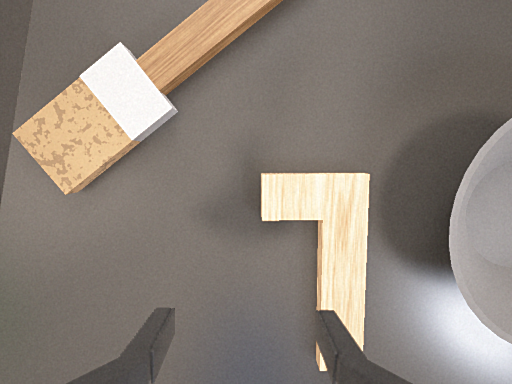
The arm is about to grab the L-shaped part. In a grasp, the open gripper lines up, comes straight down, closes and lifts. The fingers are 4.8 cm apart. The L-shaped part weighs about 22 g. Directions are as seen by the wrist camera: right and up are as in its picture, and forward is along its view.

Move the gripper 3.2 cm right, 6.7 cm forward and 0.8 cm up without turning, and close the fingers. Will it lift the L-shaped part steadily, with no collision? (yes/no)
no

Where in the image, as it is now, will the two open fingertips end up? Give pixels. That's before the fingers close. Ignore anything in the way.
(264, 255) and (348, 257)
